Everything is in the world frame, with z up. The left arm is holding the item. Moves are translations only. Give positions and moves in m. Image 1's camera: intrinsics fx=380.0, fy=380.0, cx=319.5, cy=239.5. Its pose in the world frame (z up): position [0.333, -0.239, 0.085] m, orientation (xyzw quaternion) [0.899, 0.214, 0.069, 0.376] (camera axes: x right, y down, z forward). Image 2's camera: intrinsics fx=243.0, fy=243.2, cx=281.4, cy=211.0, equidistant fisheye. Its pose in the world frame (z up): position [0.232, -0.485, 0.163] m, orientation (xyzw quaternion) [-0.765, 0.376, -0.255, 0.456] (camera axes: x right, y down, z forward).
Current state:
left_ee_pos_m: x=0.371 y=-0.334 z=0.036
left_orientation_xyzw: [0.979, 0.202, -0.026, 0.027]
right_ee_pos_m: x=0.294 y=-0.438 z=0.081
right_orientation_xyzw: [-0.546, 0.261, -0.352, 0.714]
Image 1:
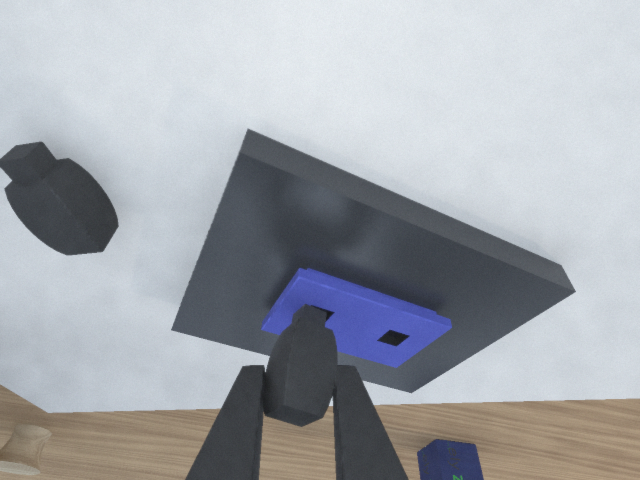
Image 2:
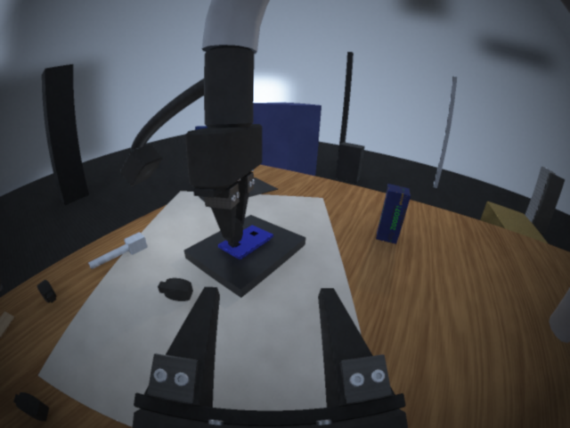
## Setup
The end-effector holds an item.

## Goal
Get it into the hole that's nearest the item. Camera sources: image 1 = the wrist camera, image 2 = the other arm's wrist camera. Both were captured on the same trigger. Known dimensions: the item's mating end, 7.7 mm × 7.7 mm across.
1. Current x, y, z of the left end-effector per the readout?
x=0.371 y=-0.334 z=0.036
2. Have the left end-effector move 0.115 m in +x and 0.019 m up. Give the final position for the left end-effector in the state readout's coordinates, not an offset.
x=0.486 y=-0.334 z=0.055
